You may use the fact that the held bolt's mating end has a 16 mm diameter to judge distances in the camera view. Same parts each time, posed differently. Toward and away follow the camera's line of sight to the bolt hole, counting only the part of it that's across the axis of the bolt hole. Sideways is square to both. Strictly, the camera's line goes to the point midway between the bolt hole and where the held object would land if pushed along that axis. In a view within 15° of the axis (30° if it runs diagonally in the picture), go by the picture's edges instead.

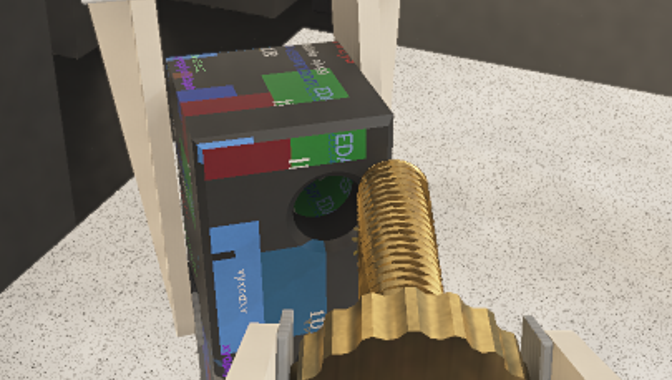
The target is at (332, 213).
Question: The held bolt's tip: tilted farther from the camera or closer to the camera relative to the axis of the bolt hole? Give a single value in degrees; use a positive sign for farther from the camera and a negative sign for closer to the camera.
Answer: 8
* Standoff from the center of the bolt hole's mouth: 2.2 mm

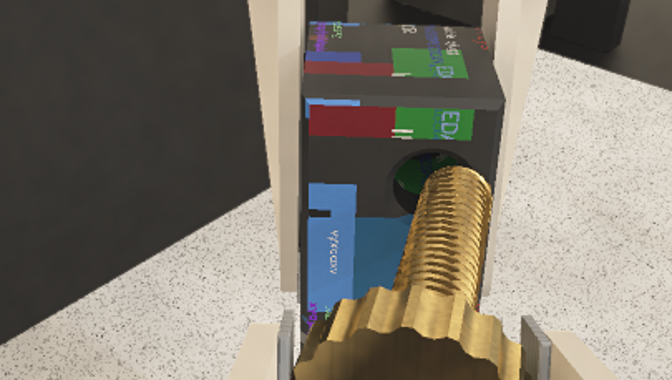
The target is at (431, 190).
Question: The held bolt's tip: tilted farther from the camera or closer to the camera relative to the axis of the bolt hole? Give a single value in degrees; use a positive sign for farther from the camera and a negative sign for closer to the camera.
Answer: 3
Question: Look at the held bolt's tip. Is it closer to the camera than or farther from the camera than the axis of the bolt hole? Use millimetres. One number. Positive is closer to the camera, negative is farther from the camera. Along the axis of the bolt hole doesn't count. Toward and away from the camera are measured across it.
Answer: -1.5
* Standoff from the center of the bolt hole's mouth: 1.6 mm

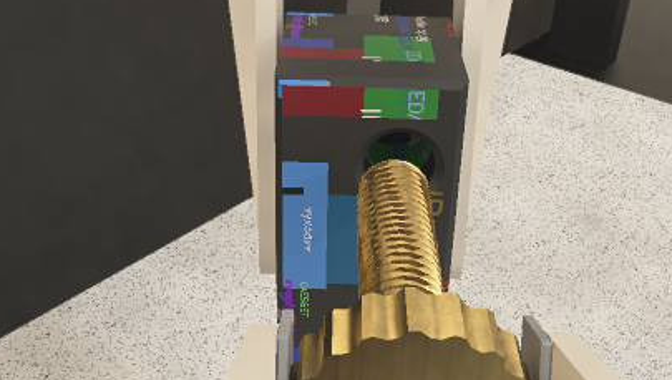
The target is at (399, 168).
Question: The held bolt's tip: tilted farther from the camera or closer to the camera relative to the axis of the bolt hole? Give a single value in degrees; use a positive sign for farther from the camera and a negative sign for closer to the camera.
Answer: -1
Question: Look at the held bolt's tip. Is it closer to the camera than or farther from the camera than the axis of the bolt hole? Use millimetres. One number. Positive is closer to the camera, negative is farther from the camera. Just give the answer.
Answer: 0.9
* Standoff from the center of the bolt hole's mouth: 11.3 mm

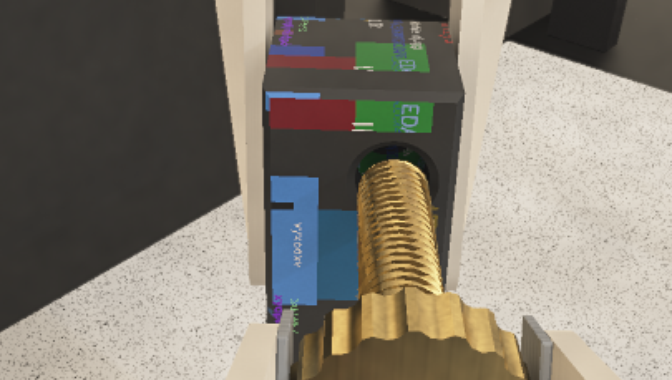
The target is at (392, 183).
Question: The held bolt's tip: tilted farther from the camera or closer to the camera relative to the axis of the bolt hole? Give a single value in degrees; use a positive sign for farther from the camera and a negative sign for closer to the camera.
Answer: 0
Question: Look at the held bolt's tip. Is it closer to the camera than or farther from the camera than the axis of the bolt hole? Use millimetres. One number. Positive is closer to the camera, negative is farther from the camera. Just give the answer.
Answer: 0.0
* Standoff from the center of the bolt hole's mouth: 2.7 mm

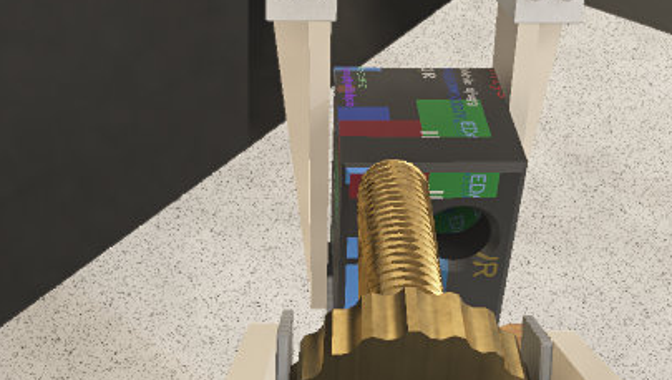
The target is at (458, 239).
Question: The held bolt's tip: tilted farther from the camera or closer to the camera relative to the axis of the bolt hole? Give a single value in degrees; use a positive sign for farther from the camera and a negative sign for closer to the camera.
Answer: 7
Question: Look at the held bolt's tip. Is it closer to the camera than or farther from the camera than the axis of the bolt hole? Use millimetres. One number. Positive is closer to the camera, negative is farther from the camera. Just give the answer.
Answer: 25.4
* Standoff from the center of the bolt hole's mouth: 8.8 mm

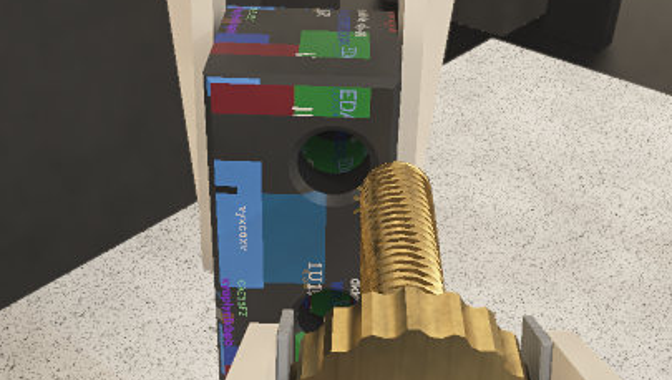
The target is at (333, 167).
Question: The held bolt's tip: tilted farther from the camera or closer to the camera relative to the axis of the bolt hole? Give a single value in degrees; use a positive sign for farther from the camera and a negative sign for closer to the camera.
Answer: 0
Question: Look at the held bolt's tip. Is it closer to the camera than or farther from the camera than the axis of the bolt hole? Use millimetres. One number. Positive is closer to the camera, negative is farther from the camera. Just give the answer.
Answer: -1.7
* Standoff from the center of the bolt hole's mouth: 8.7 mm

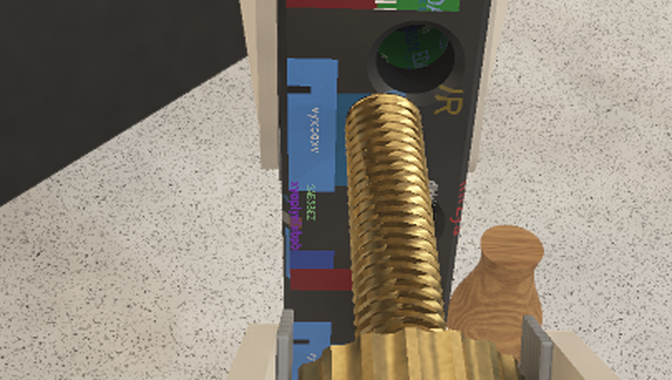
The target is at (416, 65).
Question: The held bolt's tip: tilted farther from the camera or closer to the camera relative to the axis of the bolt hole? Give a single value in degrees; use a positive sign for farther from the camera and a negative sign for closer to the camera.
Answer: -10
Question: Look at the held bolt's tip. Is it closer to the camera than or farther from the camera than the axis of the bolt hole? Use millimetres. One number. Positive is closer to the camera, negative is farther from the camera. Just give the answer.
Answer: -6.0
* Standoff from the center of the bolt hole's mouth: 9.9 mm

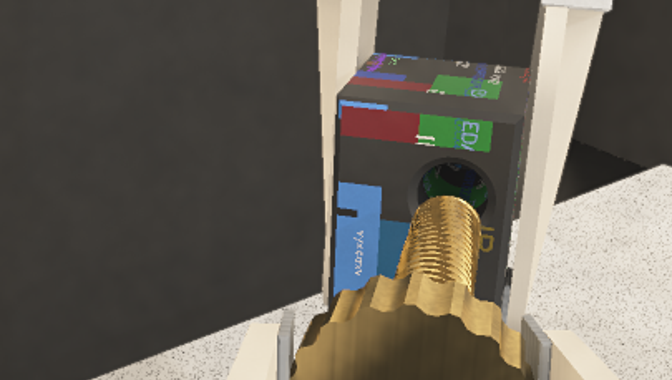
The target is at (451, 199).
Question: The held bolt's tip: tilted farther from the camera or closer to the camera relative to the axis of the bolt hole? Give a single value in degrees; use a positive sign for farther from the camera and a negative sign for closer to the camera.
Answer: 1
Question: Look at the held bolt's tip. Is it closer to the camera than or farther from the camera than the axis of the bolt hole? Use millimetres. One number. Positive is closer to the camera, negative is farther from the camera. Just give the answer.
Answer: -2.4
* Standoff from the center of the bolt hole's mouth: 10.4 mm
